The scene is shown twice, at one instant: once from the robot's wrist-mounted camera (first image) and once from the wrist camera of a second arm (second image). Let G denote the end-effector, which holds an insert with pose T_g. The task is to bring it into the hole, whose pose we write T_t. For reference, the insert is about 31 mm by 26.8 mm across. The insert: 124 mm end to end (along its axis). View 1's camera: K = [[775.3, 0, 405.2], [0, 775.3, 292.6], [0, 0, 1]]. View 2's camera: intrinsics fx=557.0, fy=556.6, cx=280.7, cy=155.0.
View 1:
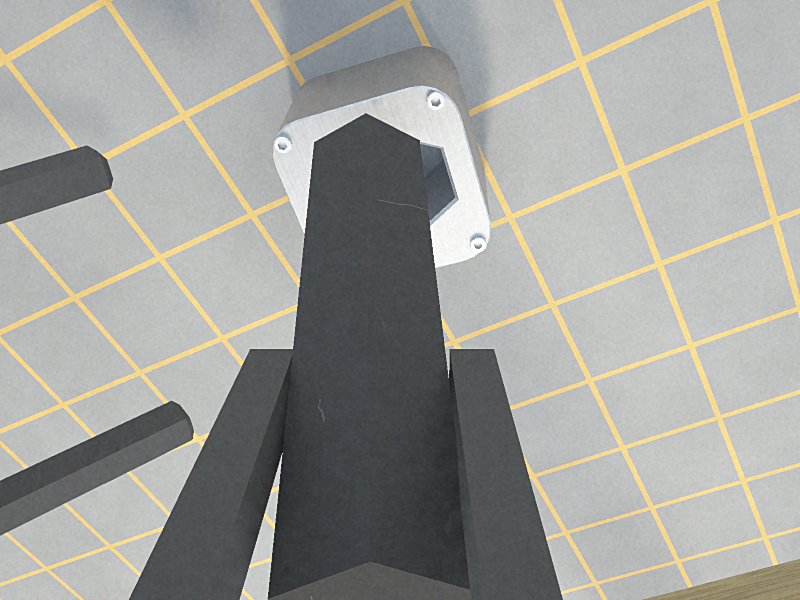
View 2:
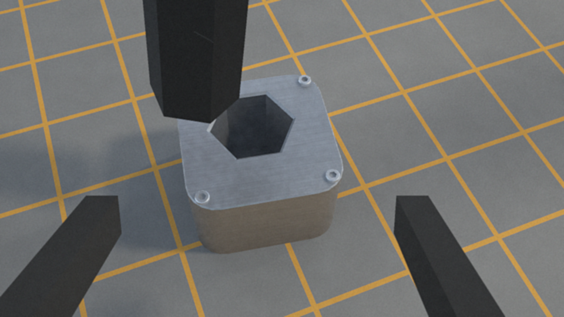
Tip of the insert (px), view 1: (367, 167)
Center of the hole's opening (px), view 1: (402, 187)
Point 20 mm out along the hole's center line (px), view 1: (399, 217)
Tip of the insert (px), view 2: (194, 91)
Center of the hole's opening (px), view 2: (251, 123)
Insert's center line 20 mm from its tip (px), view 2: (194, 47)
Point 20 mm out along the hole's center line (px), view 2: (250, 91)
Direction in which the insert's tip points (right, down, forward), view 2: [-0.12, 0.60, 0.79]
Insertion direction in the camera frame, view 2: [-0.02, 0.54, 0.84]
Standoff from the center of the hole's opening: 26.9 mm
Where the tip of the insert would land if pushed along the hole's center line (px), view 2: (202, 135)
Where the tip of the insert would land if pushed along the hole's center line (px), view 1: (375, 129)
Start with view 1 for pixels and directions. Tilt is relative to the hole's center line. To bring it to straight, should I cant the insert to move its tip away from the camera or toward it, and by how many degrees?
Tip away from the camera, 5°
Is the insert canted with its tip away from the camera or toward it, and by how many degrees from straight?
Tip toward the camera, 5°
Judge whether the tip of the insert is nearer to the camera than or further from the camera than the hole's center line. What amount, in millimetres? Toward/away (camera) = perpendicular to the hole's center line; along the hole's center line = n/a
16.8 mm nearer
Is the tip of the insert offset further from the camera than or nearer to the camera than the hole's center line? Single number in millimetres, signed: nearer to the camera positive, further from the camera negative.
16.8
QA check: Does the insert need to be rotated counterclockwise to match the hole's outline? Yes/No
Yes
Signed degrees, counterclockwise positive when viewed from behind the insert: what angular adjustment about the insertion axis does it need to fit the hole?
+17
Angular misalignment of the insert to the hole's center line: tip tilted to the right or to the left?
Left
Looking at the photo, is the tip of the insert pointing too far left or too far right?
It's pointing too far left.
